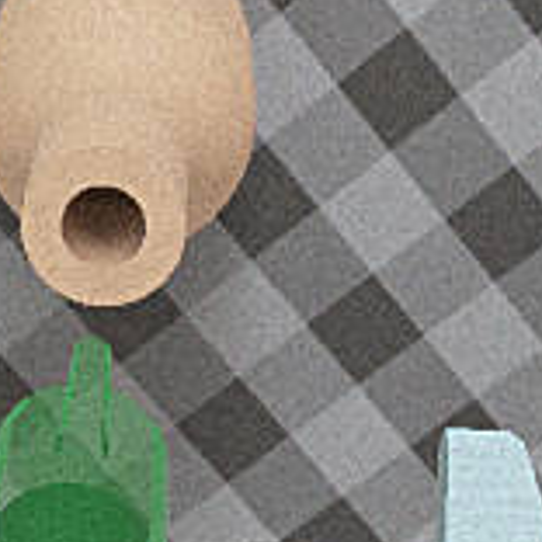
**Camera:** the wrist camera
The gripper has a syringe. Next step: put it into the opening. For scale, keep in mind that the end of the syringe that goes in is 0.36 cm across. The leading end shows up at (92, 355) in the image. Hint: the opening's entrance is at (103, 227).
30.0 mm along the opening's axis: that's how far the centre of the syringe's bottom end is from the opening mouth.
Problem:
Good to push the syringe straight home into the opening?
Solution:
Yes. It's lined up and straight, so slide it straight in.
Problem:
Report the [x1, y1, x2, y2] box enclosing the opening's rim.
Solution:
[61, 185, 145, 267]
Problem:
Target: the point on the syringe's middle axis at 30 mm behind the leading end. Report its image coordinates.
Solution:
(72, 532)
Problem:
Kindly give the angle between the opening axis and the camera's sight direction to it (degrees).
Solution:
18°
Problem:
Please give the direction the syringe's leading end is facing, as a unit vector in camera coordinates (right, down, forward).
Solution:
[0.01, -0.50, 0.86]
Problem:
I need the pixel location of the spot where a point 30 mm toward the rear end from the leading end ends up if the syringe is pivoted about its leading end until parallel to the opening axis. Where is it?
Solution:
(72, 533)
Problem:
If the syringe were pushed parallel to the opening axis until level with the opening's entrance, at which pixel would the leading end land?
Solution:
(106, 224)
